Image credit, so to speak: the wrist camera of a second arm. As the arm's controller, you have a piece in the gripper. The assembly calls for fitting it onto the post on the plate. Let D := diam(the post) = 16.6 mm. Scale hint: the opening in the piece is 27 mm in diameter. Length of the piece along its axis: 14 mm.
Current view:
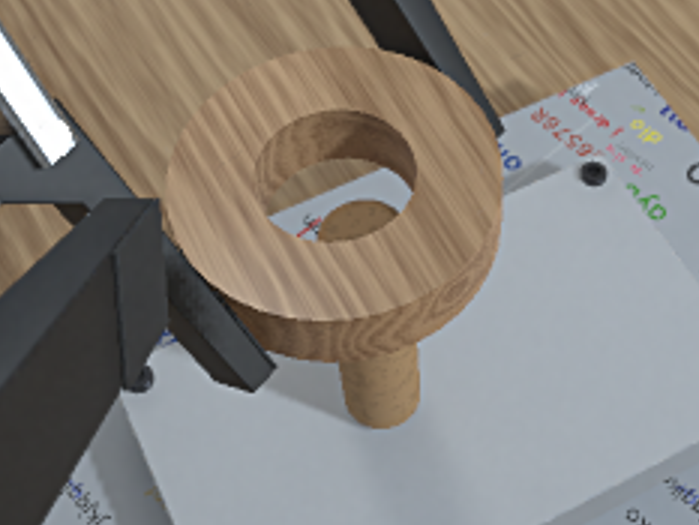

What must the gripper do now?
It's lined up and straight, so guide it straight on.
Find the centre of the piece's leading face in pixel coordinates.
x=341, y=220
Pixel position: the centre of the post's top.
x=362, y=231
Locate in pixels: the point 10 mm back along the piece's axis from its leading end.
x=337, y=187
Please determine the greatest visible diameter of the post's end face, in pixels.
71
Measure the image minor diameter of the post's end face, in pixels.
59
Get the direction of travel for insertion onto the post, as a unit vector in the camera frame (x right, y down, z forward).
[0.00, 0.57, 0.82]
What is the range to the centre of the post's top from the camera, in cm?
23.3 cm
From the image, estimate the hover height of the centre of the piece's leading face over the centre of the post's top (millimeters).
5
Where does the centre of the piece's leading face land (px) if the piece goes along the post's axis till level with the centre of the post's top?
x=343, y=234
